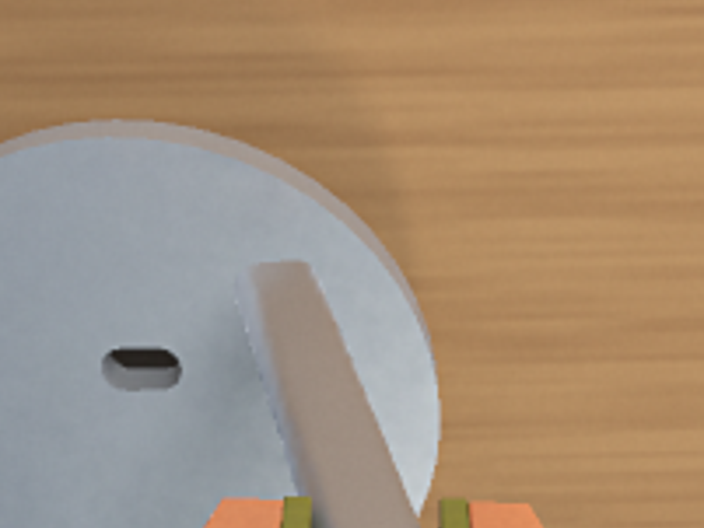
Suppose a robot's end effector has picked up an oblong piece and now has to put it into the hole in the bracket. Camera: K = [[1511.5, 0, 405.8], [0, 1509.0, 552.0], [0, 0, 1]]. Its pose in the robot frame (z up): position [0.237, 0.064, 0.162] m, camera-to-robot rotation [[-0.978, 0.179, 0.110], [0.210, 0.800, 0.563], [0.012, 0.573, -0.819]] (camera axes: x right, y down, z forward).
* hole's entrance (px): (141, 369)
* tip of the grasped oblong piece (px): (276, 284)
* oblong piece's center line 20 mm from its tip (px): (307, 372)
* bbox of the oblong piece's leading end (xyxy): [234, 260, 317, 307]
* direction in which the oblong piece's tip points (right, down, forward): [-0.23, -0.59, 0.77]
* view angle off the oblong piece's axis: 29°
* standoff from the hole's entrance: 11 mm
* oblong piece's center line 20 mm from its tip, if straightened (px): (264, 367)
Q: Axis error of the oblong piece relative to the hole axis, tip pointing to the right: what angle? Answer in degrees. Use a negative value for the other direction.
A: -13
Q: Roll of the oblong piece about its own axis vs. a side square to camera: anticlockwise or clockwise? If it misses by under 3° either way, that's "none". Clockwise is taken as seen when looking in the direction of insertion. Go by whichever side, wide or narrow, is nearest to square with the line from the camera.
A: clockwise
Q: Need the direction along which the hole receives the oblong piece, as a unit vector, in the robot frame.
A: [0.00, 0.00, -1.00]
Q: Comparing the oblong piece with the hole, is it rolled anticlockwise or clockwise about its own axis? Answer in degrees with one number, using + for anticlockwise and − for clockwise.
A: -2
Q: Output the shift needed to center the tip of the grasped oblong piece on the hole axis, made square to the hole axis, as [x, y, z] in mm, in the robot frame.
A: [21.5, 12.5, 0.0]
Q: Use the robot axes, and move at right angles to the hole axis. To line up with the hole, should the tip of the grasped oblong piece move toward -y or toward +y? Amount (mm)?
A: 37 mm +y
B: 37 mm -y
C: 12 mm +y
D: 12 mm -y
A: C
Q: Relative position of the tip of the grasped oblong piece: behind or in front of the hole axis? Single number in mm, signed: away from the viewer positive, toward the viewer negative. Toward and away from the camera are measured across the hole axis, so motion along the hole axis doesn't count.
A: -21
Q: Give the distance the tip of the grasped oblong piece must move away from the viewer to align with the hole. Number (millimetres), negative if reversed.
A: 21
